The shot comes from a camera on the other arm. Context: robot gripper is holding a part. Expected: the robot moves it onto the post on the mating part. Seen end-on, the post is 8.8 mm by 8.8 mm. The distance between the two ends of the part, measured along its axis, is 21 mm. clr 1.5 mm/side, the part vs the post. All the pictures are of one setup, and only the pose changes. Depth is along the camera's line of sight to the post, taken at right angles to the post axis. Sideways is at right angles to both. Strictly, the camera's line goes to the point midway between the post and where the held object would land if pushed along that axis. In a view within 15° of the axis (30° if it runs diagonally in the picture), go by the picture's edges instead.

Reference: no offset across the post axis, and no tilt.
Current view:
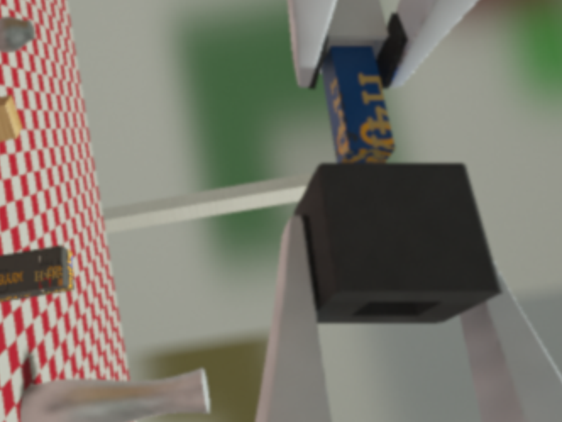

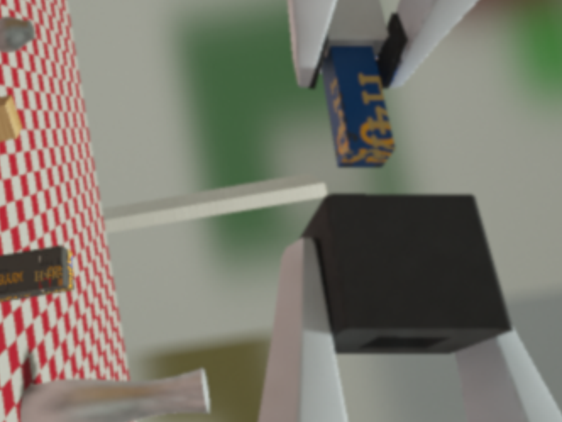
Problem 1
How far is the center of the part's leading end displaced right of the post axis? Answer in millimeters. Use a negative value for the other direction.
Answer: 0.3

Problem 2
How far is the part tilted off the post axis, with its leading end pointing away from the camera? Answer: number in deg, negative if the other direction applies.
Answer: 0

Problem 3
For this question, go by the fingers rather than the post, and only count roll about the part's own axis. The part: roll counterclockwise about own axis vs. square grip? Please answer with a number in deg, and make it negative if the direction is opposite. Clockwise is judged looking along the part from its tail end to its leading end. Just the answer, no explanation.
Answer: 17

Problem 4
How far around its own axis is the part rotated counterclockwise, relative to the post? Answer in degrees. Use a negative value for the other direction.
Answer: 0

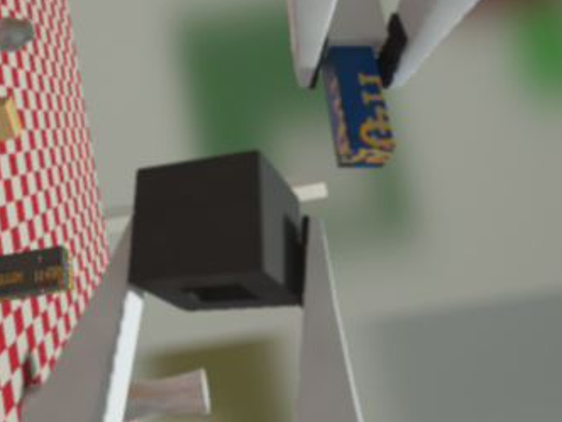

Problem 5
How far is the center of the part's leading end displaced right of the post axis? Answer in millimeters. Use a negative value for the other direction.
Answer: -28.5

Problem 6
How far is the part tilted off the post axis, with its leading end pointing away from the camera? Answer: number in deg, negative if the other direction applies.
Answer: 1

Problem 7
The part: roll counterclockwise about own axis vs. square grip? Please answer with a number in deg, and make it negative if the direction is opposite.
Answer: 13

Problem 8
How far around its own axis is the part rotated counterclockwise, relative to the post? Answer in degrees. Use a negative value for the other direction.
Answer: 27

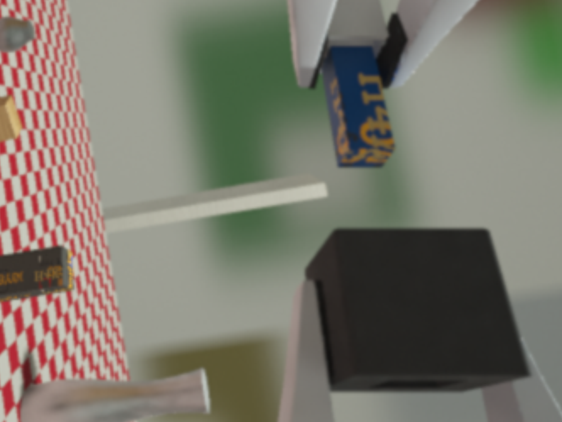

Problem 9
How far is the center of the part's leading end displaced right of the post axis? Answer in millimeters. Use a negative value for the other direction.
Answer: 0.8

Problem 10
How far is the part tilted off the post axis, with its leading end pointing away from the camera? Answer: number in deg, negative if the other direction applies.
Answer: 0

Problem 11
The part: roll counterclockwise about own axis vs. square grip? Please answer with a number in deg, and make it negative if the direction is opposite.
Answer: 0

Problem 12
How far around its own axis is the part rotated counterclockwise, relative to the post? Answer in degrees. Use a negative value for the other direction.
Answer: 0

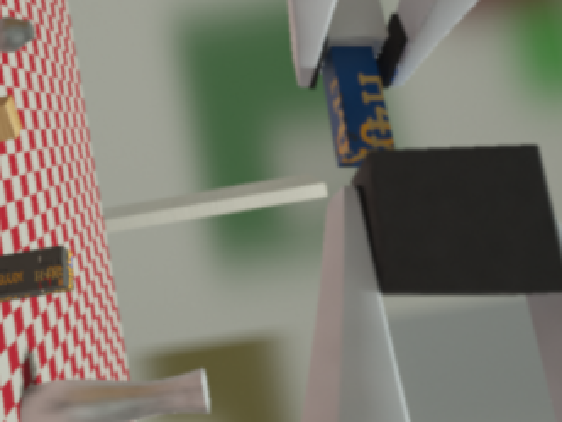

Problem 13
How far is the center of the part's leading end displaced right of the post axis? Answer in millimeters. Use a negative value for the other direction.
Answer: 11.2

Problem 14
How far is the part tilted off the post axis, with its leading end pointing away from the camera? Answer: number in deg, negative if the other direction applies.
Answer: -10

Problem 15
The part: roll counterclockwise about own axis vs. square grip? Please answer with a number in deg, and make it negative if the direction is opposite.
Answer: 17

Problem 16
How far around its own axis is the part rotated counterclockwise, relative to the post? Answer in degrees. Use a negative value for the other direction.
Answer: 10

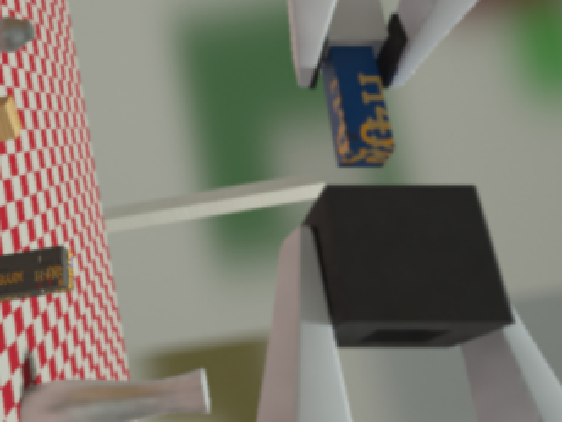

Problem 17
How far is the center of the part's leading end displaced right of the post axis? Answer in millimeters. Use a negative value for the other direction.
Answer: 0.5

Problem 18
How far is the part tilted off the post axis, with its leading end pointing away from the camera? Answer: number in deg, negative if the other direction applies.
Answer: 0

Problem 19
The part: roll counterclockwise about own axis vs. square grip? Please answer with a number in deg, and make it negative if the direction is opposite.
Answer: 16

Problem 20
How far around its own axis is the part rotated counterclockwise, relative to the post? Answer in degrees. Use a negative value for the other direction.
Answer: 0

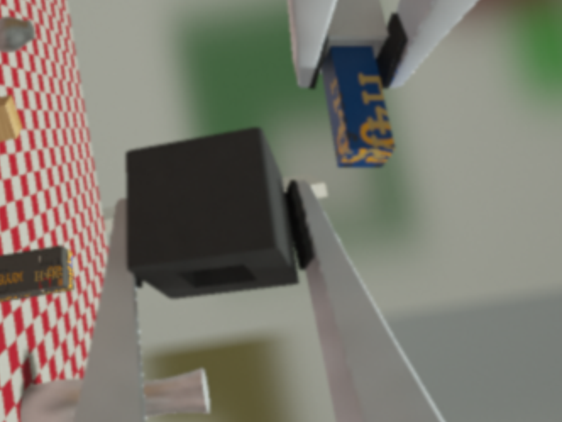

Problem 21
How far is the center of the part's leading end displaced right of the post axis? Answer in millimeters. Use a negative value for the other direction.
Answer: -29.9

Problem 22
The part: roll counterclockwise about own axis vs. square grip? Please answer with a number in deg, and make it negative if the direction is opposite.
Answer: 18

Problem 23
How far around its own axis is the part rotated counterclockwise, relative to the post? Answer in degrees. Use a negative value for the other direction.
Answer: 18

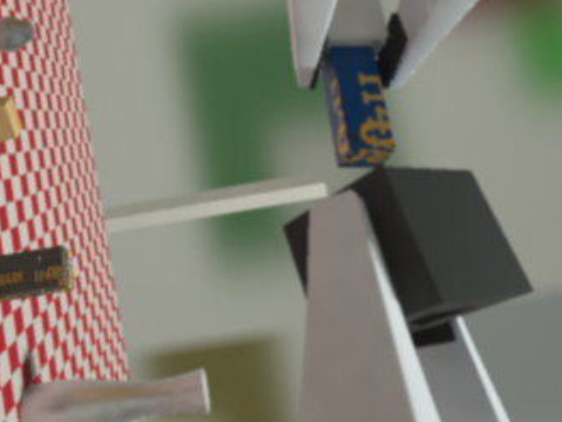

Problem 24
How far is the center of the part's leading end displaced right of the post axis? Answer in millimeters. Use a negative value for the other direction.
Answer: 0.3

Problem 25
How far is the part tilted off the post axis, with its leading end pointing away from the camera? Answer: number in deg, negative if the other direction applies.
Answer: -4

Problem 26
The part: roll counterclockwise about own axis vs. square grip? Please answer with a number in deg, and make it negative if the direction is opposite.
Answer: 24

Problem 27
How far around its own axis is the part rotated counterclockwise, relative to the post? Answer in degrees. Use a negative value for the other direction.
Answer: -30
